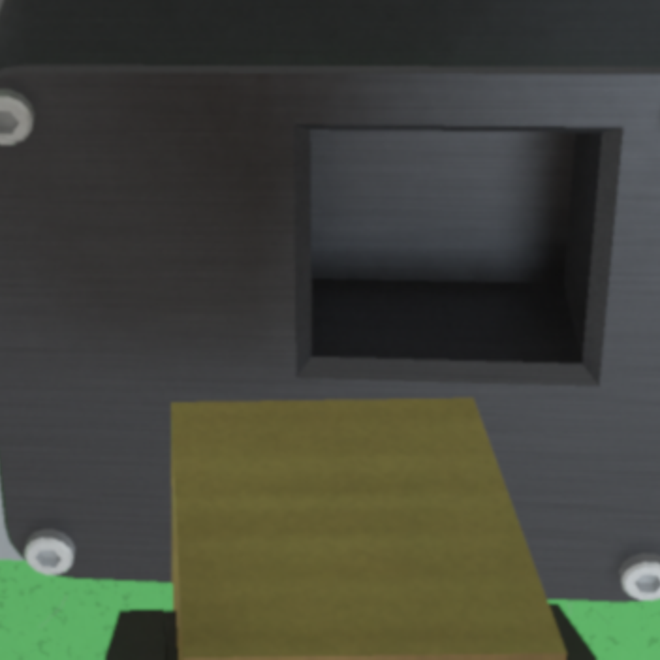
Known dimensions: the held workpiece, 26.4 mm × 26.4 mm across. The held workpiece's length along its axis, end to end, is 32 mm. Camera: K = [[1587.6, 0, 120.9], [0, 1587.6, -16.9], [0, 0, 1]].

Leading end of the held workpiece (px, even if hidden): [317, 521]
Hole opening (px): [450, 259]
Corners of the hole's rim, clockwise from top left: [309, 138], [605, 141], [584, 373], [311, 366]
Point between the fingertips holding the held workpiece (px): [337, 641]
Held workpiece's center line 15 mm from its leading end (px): [339, 640]
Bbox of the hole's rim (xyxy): [309, 138, 605, 373]
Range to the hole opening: 17.3 cm
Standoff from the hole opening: 3.1 cm
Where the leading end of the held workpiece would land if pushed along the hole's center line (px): [317, 307]
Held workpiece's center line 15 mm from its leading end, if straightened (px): [318, 656]

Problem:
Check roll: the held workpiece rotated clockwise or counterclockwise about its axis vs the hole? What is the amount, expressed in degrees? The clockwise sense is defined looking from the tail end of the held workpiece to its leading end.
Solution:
Clockwise, 2 degrees

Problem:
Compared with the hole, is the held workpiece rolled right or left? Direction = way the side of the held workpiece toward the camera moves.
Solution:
Right

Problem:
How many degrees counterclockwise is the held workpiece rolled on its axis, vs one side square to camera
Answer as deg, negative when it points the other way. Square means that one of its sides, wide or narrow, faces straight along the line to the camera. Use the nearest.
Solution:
-10

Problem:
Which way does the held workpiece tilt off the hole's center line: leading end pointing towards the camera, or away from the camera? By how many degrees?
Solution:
Away, 6 degrees

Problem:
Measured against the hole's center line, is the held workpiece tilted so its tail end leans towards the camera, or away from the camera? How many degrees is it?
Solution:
Towards, 6 degrees

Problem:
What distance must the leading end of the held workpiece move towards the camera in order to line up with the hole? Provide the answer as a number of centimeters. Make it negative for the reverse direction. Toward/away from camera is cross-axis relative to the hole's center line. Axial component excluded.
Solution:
0.6
